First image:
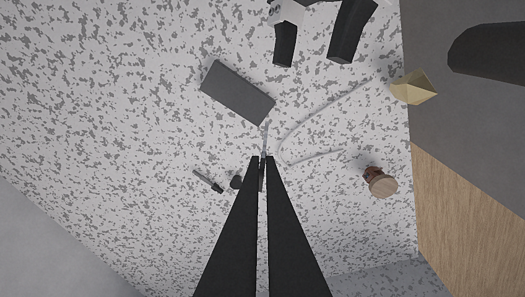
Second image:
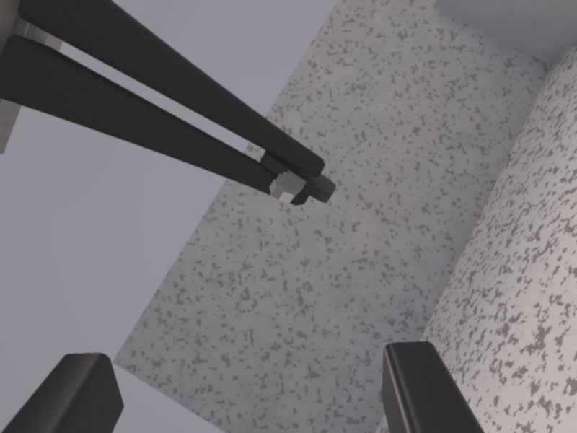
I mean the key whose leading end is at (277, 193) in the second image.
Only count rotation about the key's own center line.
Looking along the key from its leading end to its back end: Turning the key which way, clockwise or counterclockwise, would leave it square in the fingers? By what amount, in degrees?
Counterclockwise, 4 degrees

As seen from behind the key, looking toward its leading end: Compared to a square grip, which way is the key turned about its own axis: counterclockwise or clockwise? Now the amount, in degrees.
Counterclockwise, 4 degrees

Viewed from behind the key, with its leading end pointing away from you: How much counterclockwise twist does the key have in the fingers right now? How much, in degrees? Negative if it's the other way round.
+4

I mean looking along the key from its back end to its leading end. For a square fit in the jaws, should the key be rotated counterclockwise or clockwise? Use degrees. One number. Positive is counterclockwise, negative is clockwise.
-4
